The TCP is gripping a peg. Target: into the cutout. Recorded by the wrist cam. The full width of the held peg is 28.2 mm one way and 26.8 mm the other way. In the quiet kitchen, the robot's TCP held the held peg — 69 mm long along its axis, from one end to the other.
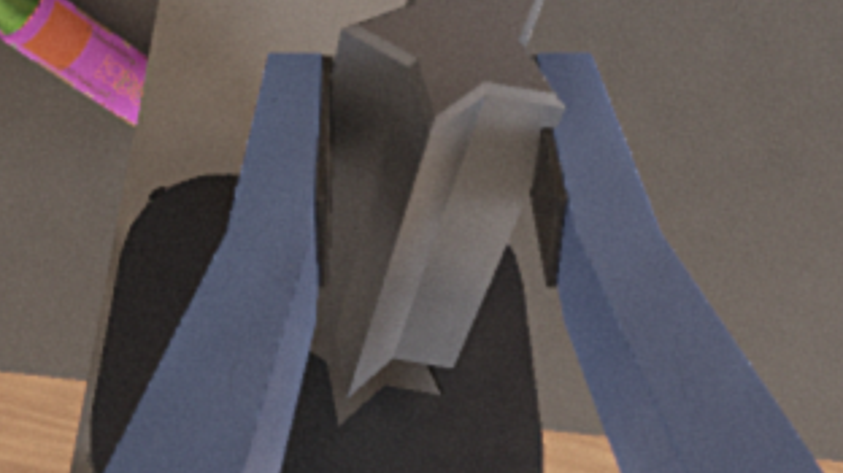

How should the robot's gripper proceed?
It's lined up and straight, so slide it straight in.

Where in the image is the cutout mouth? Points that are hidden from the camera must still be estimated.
(368, 334)

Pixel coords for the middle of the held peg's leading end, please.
(375, 311)

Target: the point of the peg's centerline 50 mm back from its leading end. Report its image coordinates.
(433, 126)

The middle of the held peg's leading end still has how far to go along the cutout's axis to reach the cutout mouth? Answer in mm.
7.8 mm

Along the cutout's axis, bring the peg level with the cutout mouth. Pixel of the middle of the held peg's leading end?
(367, 334)
